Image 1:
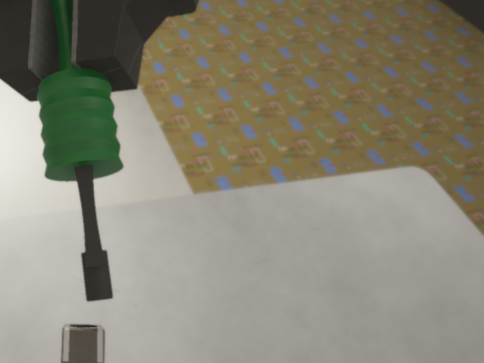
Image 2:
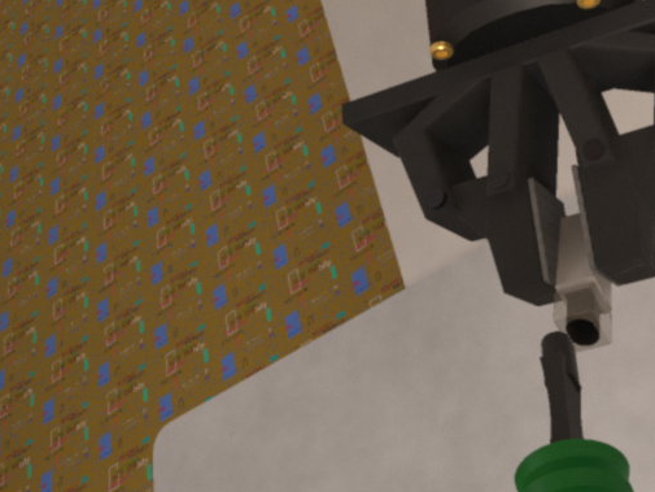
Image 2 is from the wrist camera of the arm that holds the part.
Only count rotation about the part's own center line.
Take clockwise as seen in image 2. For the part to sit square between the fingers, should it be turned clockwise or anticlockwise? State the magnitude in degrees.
19° clockwise
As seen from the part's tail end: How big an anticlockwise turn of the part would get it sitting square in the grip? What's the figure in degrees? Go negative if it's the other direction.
-19
